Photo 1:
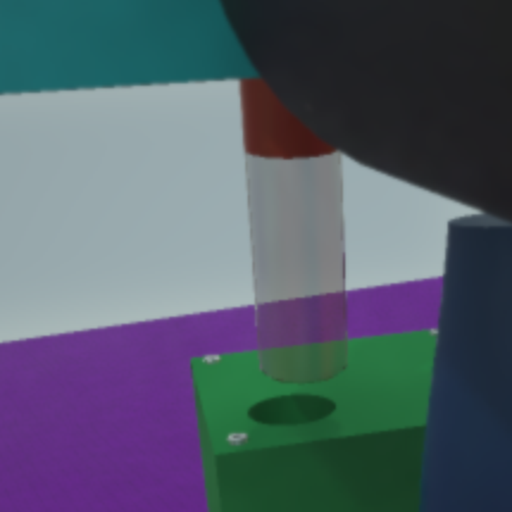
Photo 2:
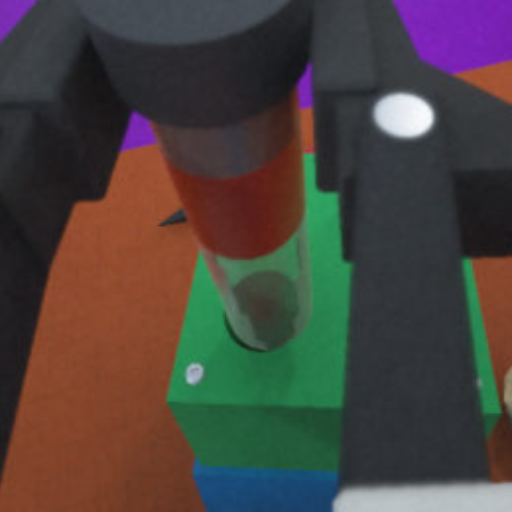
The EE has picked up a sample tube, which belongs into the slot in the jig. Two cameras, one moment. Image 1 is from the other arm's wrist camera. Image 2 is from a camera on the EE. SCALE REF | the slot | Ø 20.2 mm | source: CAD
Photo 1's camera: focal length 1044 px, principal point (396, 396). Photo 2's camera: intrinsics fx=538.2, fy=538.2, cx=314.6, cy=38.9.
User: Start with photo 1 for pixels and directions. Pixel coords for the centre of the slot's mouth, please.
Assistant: (291, 409)

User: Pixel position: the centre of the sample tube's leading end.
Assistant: (304, 366)

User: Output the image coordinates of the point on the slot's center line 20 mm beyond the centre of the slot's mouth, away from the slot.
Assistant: (284, 325)

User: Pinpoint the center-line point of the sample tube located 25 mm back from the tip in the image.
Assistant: (298, 259)

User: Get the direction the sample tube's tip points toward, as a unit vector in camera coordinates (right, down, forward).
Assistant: [0.01, 0.90, 0.44]

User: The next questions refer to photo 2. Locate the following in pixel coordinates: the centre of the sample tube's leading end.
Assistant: (270, 304)

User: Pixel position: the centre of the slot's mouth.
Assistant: (264, 308)

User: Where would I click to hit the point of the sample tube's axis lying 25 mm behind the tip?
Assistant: (260, 259)

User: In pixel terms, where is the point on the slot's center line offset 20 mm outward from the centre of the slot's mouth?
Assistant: (256, 267)

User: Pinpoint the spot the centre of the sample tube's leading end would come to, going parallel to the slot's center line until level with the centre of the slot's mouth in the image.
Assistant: (274, 325)

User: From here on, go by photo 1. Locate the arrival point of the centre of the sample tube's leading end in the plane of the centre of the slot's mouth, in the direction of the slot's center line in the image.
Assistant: (307, 413)

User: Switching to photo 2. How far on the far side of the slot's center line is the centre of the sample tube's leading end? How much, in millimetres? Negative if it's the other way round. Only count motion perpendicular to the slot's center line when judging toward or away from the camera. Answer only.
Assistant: -4.7

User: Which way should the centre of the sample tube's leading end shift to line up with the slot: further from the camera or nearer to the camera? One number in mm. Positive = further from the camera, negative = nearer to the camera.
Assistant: 4.7

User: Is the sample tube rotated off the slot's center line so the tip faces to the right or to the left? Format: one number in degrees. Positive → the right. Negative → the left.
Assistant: 1

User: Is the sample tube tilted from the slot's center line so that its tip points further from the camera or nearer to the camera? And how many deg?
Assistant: further, 7°

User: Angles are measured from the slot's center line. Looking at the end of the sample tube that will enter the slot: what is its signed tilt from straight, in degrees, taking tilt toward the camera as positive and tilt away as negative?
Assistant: -7°

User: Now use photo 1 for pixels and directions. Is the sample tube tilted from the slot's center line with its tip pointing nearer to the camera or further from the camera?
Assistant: further

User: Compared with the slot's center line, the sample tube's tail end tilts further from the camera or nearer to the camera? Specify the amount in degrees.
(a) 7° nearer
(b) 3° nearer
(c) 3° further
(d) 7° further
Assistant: a
